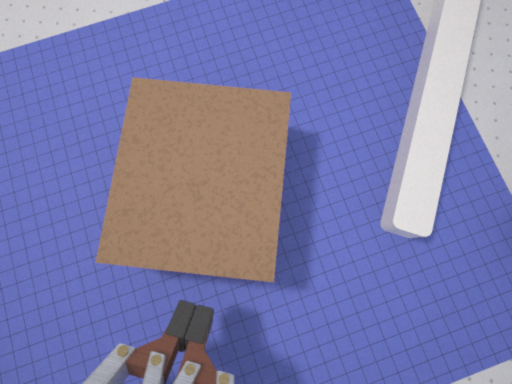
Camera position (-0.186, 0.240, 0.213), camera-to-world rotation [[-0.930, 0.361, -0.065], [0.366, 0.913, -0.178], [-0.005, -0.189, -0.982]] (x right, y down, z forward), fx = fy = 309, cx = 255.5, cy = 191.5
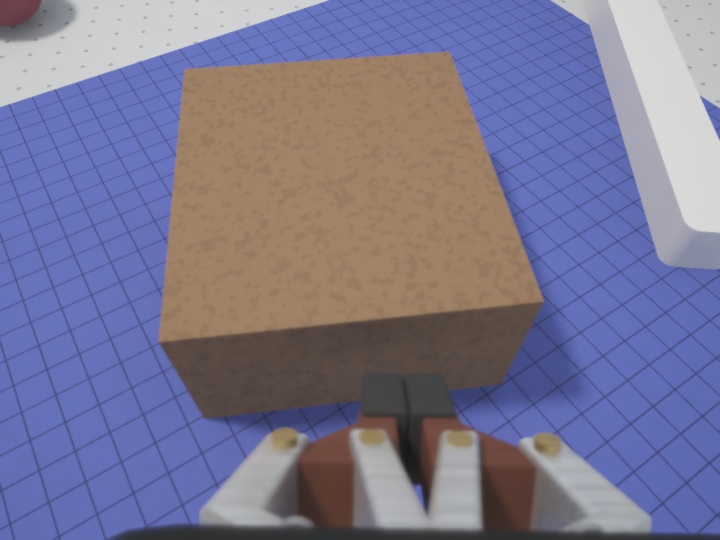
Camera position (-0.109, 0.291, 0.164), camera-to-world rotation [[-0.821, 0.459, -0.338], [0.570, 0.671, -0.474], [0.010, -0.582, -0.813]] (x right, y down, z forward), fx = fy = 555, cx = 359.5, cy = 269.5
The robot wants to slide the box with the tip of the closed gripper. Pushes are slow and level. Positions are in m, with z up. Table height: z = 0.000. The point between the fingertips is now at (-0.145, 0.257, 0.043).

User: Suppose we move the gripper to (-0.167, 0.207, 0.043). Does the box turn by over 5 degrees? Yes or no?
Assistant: No
